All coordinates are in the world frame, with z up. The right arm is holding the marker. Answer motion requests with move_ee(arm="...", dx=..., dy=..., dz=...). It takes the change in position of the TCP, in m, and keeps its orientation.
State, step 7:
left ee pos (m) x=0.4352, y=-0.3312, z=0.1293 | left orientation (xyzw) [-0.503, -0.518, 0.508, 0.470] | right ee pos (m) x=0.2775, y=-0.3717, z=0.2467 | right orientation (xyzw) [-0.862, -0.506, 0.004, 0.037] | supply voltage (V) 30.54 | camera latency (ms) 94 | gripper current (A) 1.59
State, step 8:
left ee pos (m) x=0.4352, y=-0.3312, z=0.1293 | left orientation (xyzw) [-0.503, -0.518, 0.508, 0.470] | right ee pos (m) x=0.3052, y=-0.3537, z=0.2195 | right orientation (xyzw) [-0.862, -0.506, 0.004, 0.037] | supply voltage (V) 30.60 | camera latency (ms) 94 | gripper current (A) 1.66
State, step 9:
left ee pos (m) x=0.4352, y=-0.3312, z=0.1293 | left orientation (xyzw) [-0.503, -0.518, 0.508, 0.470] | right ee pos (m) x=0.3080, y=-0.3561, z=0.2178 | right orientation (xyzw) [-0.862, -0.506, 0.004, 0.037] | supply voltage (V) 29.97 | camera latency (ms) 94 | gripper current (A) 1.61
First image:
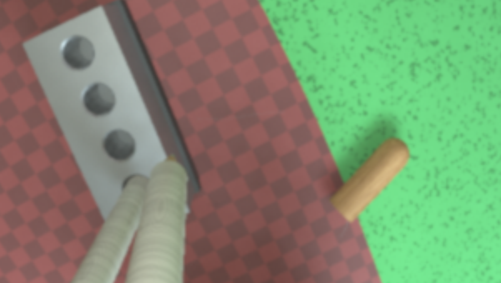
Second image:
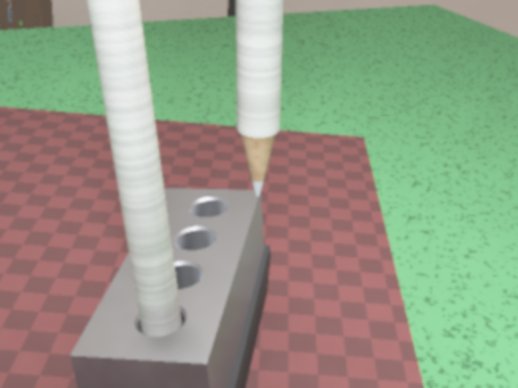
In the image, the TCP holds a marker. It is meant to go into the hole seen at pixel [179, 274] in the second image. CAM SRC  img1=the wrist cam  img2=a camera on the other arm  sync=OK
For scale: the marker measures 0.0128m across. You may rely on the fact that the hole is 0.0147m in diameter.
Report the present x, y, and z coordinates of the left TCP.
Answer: x=0.4352, y=-0.3312, z=0.1293
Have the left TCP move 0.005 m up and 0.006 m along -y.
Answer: move_ee(arm="left", dx=0.0000, dy=-0.0060, dz=0.0050)
